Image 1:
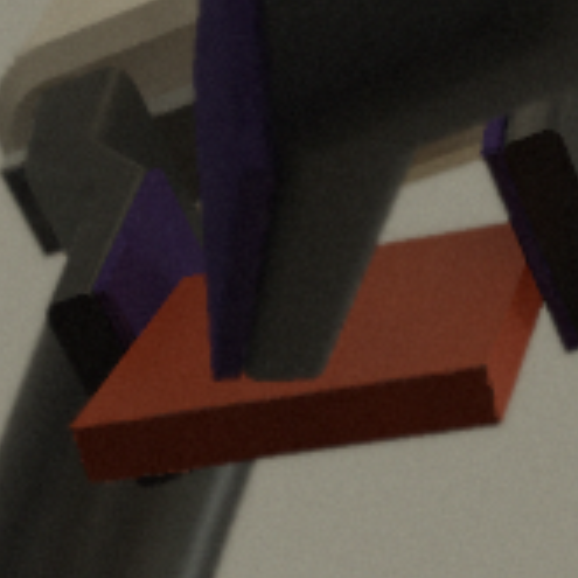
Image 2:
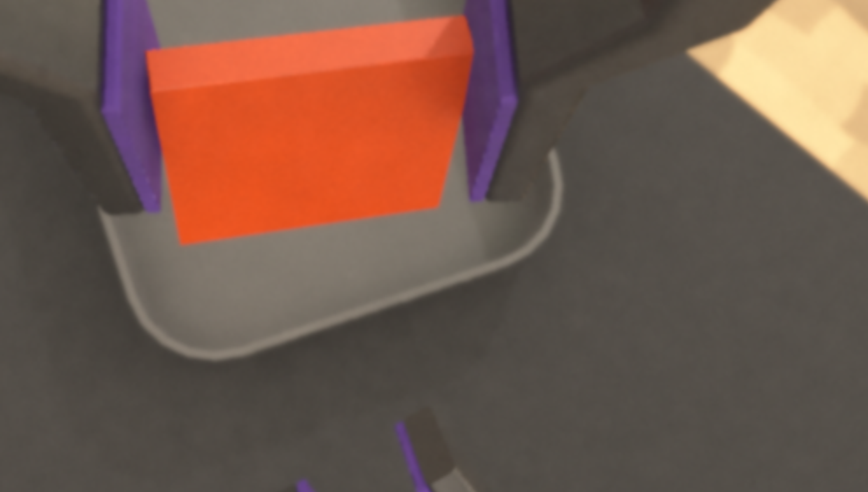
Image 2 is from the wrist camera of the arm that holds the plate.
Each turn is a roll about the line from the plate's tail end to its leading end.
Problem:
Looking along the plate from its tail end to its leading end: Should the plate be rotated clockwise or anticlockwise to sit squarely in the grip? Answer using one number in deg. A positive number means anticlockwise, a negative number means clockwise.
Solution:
-8

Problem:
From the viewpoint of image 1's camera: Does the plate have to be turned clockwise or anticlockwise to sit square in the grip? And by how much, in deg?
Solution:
Anticlockwise, 8 degrees

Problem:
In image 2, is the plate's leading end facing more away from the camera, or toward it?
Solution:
Away

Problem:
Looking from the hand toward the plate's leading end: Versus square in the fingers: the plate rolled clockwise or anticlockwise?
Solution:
Anticlockwise
